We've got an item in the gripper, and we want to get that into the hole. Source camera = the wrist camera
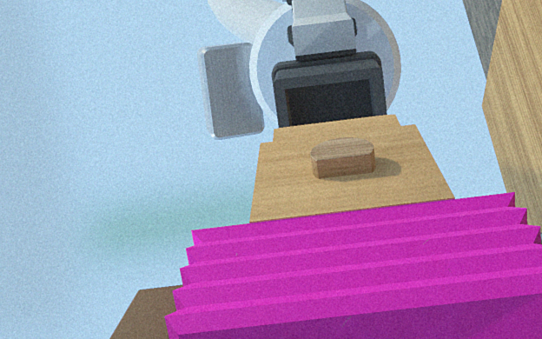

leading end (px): x=338, y=153
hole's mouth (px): x=331, y=110
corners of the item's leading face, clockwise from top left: x=277, y=128, x=391, y=114, x=397, y=177, x=286, y=191
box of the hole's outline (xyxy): [284, 78, 378, 141]
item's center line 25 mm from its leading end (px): x=348, y=210
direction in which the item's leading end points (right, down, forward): [-0.01, -0.28, 0.96]
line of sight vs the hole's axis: 14°
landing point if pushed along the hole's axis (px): x=329, y=101
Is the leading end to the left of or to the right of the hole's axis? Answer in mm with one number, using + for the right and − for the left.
-1
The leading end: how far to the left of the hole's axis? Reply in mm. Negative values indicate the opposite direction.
1
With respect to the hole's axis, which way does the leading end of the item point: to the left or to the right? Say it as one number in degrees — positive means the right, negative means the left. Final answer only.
-1
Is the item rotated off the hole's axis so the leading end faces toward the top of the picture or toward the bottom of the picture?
up
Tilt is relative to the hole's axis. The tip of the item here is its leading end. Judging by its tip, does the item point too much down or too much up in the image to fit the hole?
up
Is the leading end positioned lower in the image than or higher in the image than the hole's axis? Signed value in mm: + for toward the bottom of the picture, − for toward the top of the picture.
-3
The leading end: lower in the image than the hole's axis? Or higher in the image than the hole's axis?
higher
